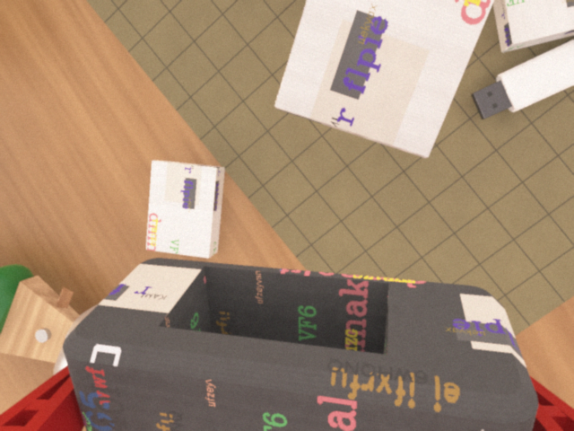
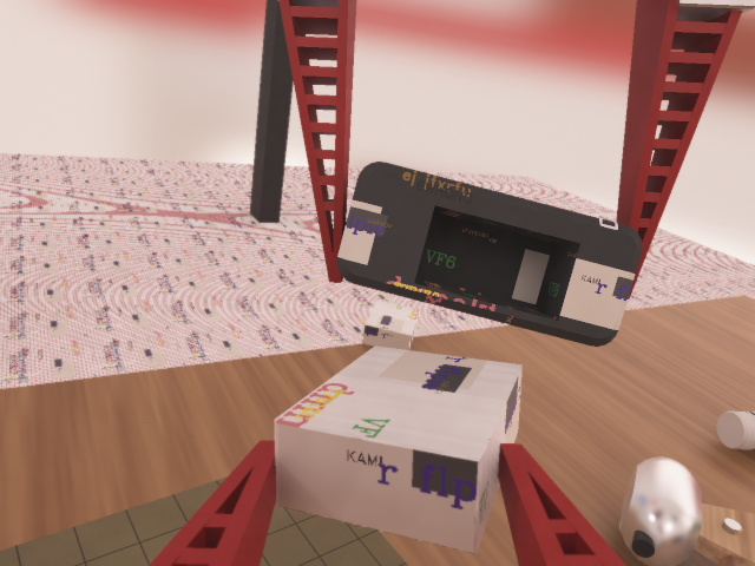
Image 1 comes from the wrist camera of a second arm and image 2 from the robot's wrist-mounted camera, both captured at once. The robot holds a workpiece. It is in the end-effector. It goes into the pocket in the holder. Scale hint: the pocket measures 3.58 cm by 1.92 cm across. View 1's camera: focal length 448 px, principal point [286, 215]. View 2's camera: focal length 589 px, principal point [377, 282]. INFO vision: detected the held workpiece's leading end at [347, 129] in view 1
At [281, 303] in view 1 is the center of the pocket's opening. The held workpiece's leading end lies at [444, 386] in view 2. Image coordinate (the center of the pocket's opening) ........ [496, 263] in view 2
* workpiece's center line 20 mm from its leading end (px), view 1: [384, 26]
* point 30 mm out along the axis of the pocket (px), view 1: [274, 128]
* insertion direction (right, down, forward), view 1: [0.03, 0.92, 0.40]
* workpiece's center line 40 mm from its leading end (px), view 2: [373, 480]
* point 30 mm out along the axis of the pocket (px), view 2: [526, 270]
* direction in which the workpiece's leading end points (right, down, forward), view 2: [0.35, -0.16, 0.92]
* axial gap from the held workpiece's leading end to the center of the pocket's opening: 24 mm
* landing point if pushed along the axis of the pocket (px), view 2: [435, 362]
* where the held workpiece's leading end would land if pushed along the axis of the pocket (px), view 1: [344, 237]
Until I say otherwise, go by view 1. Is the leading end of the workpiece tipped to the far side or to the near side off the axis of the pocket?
near side
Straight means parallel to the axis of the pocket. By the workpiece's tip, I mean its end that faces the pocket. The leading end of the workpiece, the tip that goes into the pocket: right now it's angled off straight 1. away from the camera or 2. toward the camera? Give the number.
2
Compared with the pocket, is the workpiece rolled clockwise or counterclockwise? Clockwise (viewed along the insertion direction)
counterclockwise
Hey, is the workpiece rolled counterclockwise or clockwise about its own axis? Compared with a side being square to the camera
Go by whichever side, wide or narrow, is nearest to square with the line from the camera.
counterclockwise
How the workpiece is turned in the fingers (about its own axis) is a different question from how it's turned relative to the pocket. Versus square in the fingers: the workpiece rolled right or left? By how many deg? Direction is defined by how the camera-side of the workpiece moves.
left, 1°
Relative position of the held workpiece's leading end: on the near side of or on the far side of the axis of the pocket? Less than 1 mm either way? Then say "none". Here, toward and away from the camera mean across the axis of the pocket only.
far side
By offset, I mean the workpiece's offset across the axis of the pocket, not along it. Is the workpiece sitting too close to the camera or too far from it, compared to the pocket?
Too far
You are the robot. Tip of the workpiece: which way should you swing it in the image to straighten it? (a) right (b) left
a
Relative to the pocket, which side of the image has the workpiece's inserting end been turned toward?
Left
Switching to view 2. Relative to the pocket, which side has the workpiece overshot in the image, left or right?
Left
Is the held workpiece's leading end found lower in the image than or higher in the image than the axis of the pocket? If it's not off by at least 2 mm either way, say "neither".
lower
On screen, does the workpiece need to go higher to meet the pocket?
Yes
